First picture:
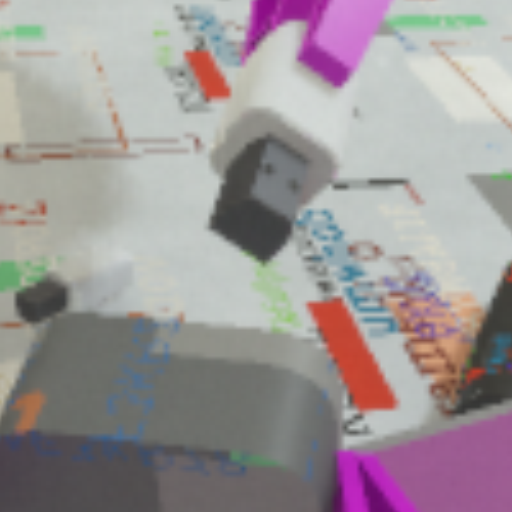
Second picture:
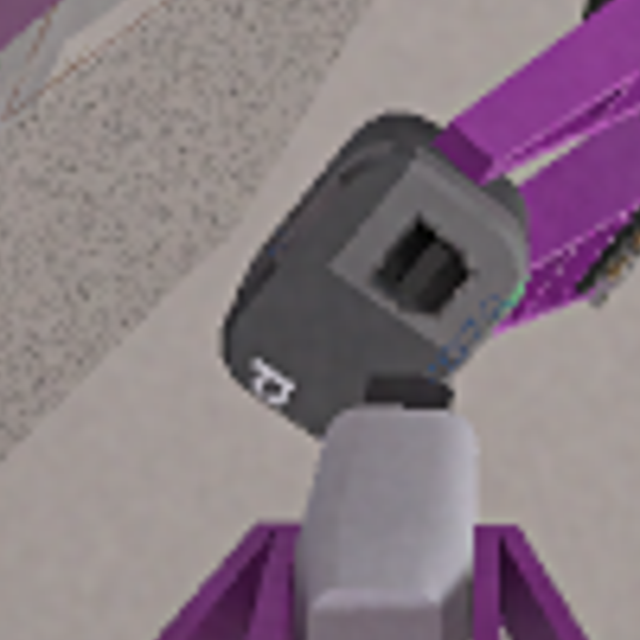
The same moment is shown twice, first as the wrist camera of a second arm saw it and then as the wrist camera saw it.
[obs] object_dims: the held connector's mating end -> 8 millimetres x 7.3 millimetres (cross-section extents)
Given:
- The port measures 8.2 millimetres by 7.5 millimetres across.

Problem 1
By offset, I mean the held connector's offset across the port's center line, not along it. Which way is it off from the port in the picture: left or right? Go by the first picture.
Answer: Left
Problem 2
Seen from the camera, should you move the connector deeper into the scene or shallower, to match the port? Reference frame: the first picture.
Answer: Deeper
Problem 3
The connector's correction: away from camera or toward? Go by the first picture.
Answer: Away from the camera.
